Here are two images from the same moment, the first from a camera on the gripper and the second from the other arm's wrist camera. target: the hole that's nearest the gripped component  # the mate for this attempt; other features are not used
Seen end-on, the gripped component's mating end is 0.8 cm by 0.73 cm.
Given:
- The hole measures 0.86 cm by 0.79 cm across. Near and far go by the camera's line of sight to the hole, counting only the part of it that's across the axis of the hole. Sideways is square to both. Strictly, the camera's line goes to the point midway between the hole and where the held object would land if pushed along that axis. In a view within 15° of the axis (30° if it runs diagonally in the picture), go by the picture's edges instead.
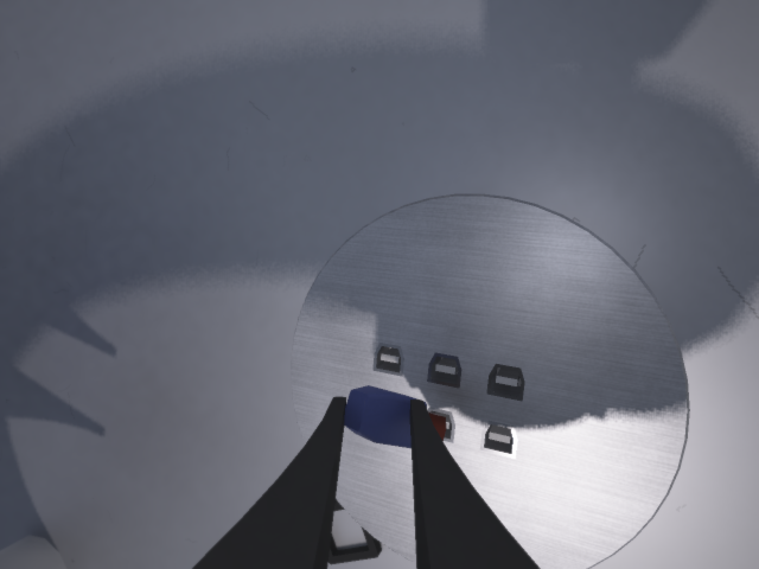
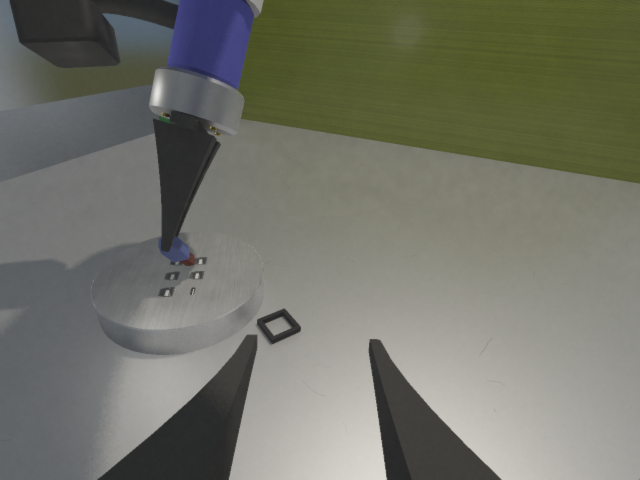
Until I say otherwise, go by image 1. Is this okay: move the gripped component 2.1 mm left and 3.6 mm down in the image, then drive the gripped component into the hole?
Not yet. Swing the gripped component's tail end 25 degrees right and 22 degrees down in the image, pivoting on its tip. Then make that move, and slide it straight in.
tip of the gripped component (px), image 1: (436, 426)
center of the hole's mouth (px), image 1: (438, 424)
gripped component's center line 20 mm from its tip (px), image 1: (390, 417)
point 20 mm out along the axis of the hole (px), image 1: (421, 448)
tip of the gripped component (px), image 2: (190, 261)
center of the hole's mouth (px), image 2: (196, 275)
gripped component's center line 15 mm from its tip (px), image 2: (179, 252)
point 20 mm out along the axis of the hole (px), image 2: (193, 253)
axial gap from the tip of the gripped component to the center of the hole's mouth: 11.7 mm
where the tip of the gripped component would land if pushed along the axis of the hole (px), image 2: (192, 273)
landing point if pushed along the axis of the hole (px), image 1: (445, 414)

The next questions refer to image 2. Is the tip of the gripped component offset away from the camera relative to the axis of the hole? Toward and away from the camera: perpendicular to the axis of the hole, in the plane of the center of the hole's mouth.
yes
